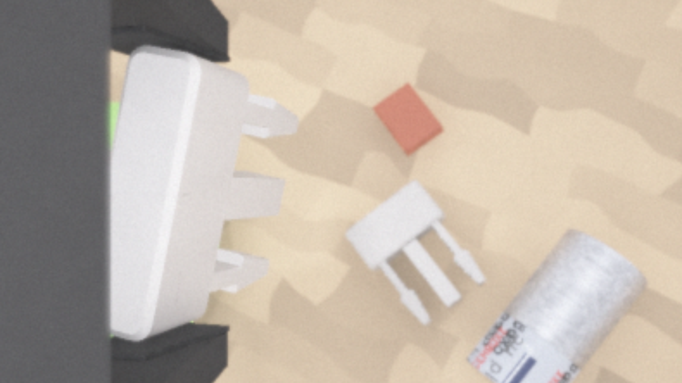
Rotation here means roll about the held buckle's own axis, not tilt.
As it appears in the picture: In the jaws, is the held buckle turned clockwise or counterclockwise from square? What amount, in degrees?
clockwise, 12°
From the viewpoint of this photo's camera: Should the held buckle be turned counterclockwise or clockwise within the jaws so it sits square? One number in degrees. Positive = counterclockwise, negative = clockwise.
12
